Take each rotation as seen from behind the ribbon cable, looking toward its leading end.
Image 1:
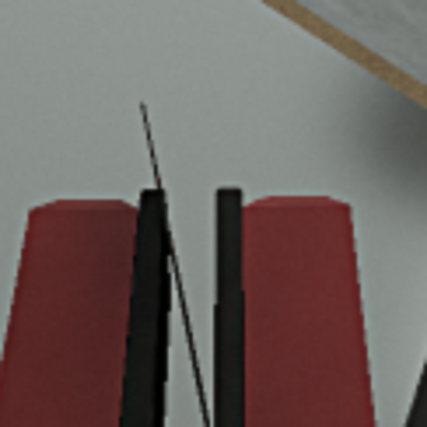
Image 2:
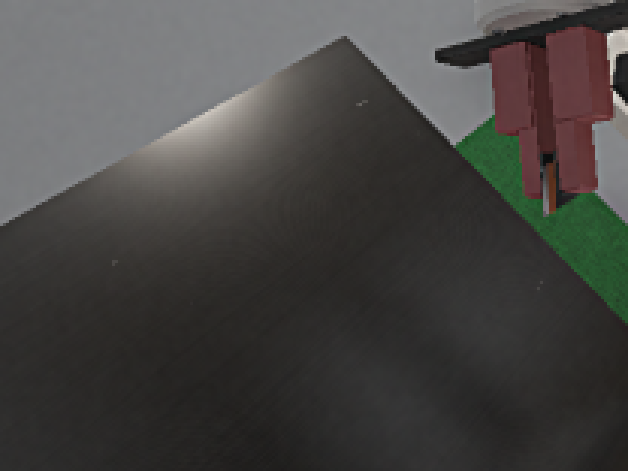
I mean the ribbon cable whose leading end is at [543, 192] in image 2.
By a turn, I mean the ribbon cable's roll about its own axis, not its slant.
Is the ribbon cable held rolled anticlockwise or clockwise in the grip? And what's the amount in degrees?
16° anticlockwise
